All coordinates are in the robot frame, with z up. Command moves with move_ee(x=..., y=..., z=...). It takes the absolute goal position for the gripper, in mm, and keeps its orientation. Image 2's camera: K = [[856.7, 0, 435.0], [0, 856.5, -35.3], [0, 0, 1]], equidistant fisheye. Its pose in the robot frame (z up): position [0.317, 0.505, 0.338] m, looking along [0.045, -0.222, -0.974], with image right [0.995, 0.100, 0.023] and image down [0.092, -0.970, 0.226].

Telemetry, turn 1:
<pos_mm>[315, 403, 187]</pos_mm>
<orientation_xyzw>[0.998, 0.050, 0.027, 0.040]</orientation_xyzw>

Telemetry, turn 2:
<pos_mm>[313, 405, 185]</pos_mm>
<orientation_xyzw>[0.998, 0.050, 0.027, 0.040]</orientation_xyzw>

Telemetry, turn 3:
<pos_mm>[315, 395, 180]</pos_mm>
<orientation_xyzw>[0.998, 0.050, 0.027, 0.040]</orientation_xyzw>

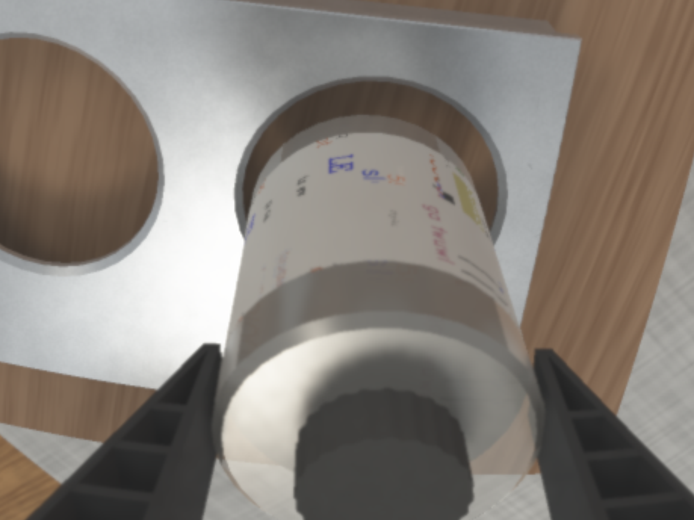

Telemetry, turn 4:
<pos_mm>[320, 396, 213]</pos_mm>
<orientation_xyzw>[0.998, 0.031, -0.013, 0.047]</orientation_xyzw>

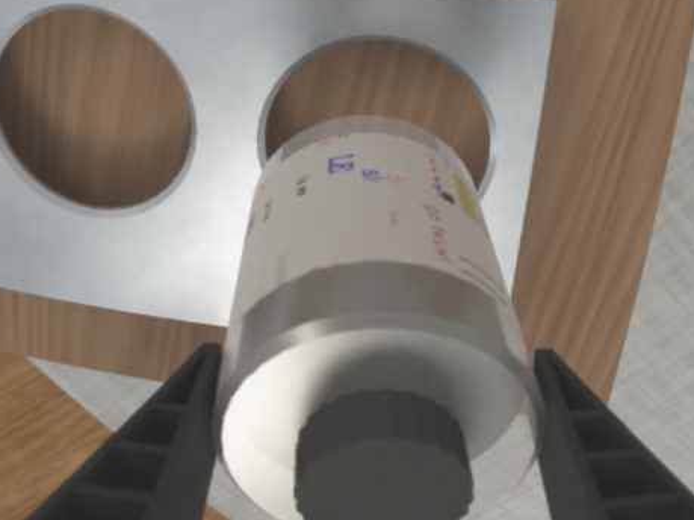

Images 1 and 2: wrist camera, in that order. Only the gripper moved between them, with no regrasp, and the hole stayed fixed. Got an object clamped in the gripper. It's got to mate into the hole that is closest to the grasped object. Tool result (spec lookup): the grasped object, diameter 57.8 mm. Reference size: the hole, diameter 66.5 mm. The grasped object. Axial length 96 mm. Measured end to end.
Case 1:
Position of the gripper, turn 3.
[315, 395, 180]
